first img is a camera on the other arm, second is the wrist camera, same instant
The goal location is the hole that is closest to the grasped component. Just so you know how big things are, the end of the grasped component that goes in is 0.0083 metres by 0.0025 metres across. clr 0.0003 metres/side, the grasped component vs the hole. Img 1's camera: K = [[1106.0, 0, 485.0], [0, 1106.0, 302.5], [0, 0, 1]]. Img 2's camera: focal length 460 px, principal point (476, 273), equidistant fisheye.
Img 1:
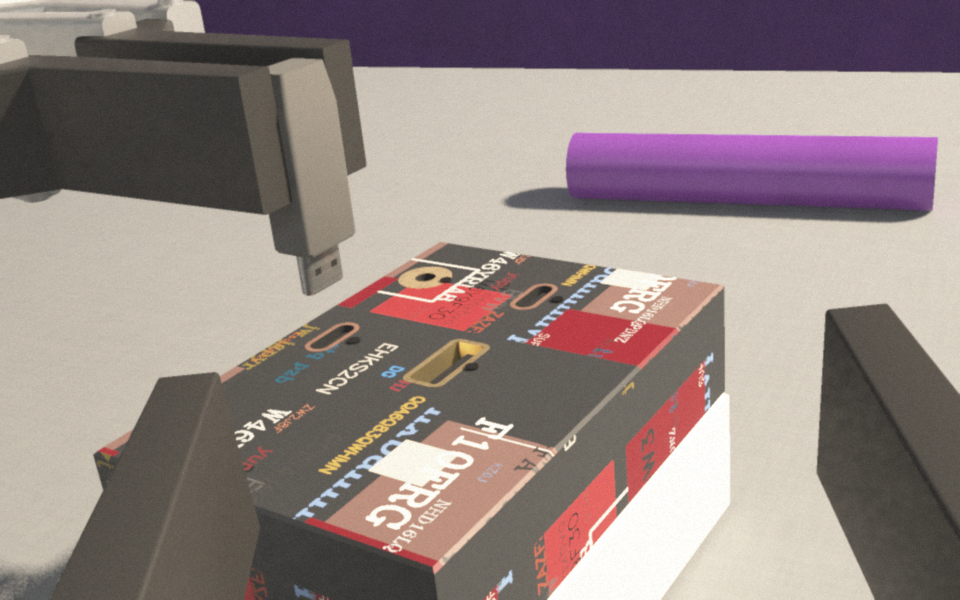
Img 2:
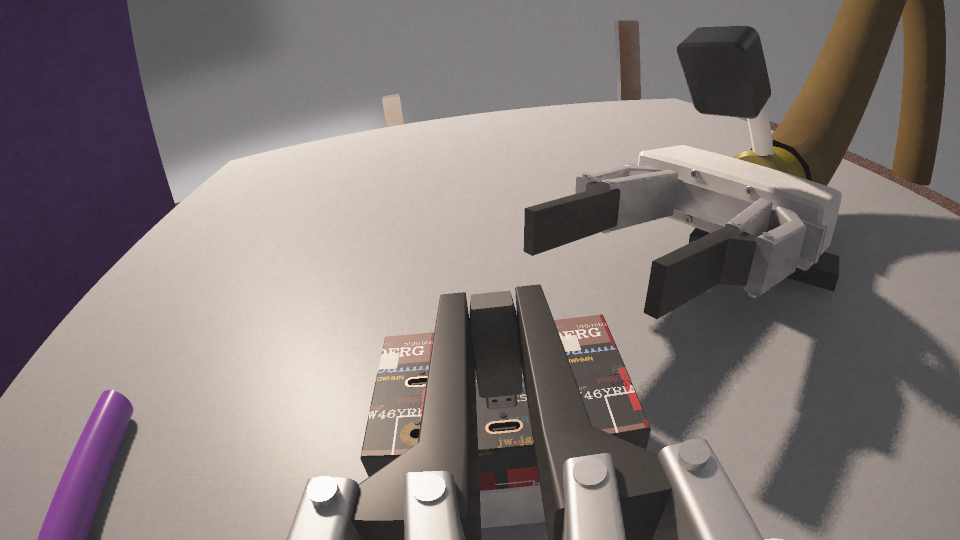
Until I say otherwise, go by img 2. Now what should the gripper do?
It's lined up and straight, so guide it straight in.
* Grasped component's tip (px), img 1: (323, 285)
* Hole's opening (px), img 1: (332, 336)
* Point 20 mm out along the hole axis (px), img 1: (312, 217)
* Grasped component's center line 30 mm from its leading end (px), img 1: (291, 93)
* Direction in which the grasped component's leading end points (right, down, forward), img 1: [0.09, 0.91, 0.41]
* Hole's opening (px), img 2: (504, 426)
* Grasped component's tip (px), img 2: (502, 405)
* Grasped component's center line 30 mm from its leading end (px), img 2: (492, 314)
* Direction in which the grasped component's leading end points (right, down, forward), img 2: [0.11, 0.86, 0.49]
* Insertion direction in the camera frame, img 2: [0.10, 0.86, 0.49]
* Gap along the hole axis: 0.0088 m
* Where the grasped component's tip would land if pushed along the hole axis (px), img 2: (504, 426)
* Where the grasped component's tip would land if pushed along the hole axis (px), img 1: (331, 336)

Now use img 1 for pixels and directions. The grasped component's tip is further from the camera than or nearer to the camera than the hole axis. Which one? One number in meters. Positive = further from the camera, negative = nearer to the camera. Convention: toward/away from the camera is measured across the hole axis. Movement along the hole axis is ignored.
0.0000
